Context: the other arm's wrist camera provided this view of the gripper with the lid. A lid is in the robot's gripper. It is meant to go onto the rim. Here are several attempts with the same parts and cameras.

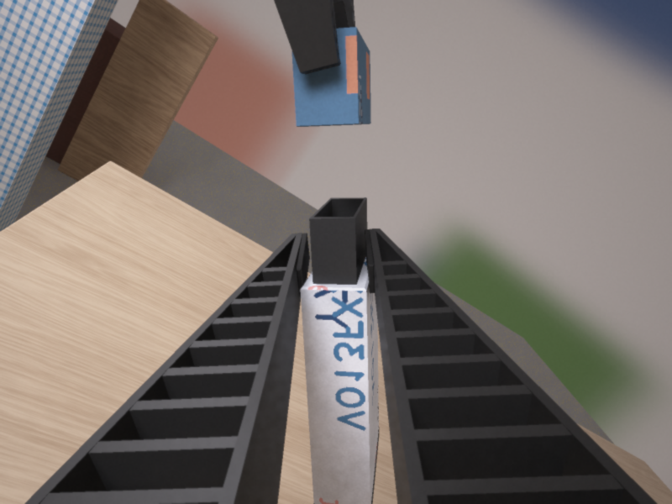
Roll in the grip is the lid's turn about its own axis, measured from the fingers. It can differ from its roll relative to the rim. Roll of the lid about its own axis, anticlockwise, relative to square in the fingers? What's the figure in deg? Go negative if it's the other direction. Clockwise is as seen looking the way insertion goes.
0

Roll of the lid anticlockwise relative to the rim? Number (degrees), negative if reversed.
0

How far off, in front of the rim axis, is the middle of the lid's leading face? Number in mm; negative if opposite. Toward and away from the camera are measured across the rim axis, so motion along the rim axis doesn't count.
0

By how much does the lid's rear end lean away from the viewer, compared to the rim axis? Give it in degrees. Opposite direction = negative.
0

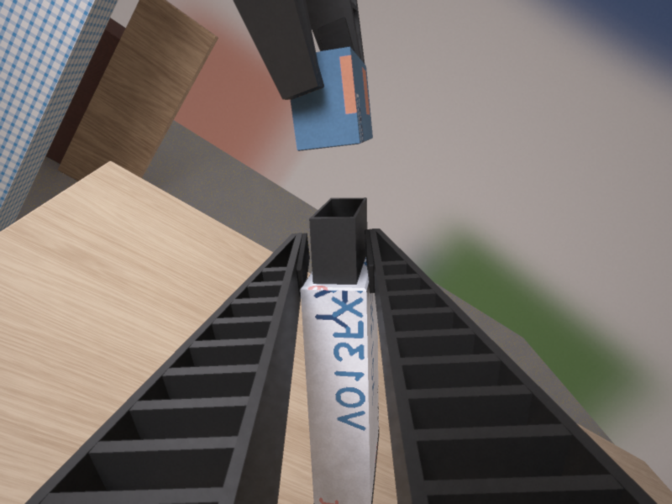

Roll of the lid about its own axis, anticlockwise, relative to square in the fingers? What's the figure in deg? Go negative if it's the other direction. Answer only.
+8

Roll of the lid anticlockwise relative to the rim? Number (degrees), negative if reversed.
0

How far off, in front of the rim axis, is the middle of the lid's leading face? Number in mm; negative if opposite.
+3

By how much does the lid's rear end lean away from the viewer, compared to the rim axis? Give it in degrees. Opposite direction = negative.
+1

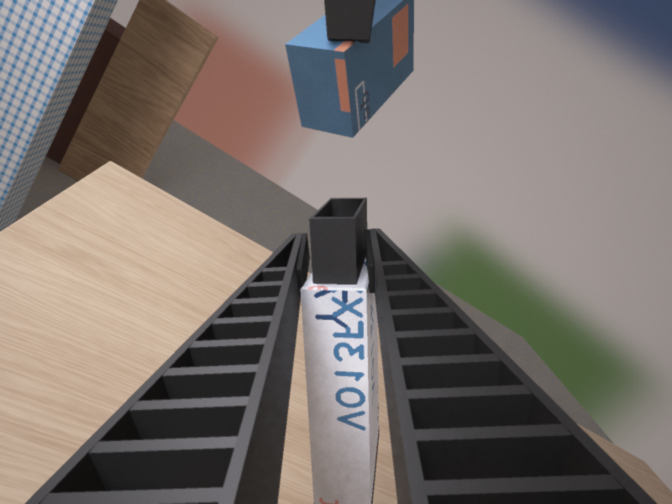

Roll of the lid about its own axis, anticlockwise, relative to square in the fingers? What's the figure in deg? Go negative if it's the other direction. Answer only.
-27

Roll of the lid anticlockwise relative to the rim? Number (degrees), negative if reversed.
-24

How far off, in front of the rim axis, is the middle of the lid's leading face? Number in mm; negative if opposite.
+1

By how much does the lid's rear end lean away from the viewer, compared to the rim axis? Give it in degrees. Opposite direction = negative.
-31

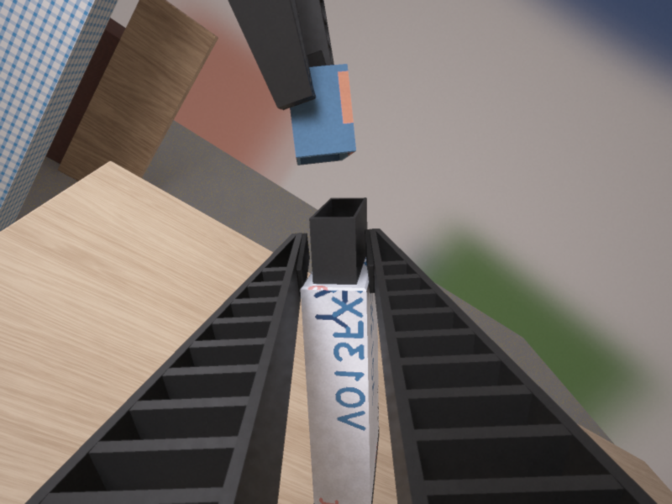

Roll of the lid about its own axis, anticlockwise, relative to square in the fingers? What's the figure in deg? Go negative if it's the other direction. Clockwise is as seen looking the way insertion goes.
+14

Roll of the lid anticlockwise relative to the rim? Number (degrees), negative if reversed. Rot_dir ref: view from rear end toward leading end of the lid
+14

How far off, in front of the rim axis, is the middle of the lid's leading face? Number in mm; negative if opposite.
-3

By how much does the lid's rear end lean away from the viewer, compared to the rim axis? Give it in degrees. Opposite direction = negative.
+7

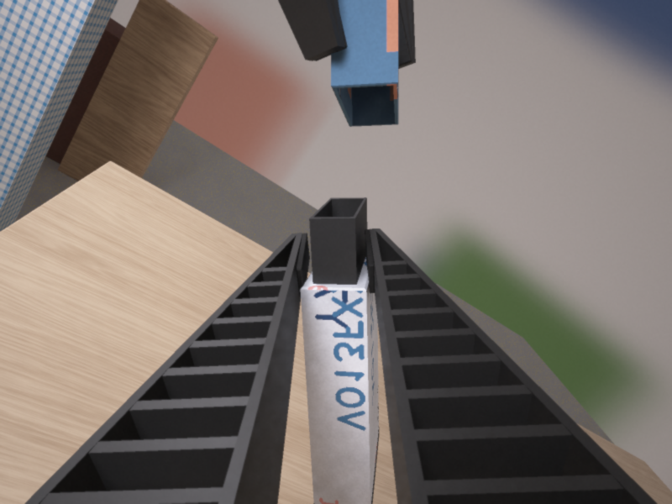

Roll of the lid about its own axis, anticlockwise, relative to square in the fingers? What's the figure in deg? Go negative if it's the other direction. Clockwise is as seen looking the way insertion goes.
+23

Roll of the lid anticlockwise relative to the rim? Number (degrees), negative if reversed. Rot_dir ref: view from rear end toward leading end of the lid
+1

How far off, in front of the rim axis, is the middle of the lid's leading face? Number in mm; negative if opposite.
+5

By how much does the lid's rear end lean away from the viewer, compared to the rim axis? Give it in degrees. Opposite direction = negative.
+15

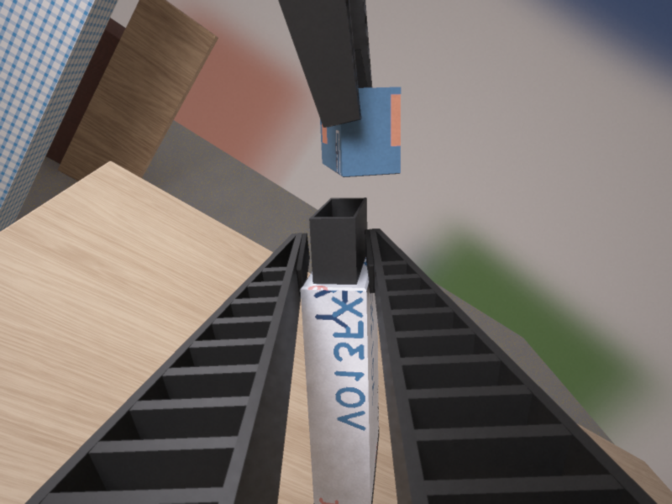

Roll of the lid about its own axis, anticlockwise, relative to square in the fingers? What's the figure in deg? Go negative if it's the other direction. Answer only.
+19

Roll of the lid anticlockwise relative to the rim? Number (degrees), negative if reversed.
+19

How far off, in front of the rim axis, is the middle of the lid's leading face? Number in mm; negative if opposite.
-4

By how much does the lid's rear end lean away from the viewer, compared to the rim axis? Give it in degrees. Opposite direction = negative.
-1

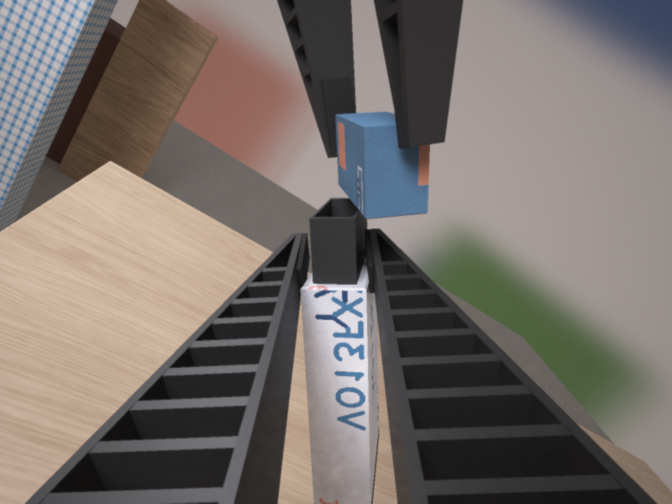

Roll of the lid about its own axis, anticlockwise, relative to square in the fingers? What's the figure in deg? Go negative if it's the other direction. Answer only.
-13

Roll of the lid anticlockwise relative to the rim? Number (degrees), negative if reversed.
+19

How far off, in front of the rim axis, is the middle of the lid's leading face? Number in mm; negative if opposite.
+8

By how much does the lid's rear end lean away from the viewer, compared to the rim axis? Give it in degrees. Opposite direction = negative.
-6

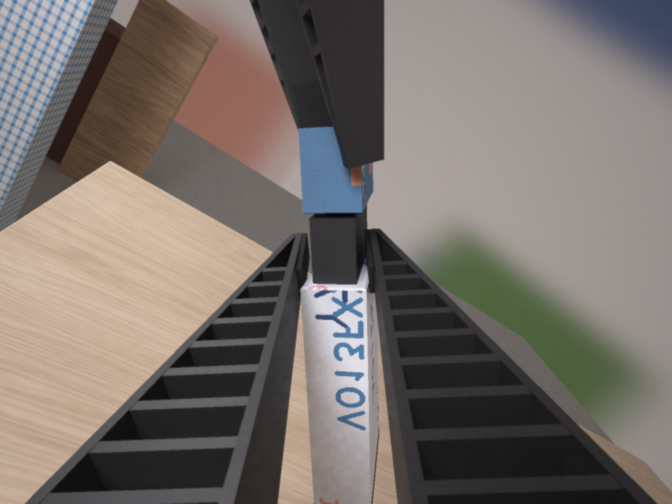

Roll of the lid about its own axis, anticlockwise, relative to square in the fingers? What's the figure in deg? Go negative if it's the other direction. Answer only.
-24

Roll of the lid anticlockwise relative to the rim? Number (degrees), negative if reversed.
0

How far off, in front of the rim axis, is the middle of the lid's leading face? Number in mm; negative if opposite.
0

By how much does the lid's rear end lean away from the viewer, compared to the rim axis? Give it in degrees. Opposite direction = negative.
0
